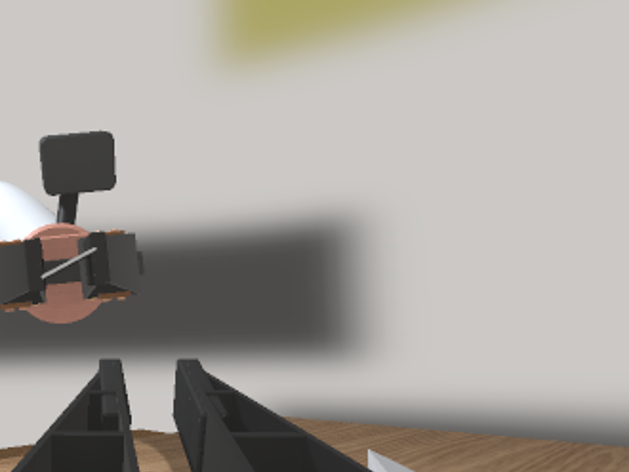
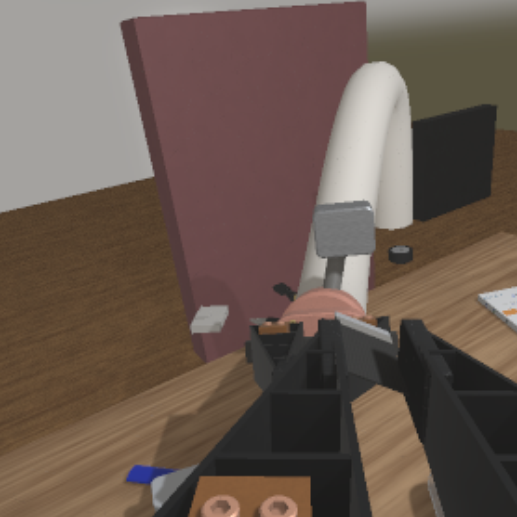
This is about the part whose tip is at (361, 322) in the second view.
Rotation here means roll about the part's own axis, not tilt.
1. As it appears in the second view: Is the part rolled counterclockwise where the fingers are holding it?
no
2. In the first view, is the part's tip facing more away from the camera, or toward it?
toward
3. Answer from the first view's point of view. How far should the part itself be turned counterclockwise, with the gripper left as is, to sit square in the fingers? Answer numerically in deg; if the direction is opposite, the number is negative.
-22
